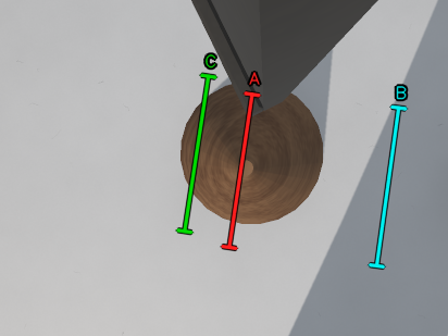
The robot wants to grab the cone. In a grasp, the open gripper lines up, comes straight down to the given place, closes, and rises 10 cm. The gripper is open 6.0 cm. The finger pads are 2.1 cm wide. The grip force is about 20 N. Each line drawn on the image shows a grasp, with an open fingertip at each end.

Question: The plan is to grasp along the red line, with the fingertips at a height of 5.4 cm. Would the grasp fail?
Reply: No
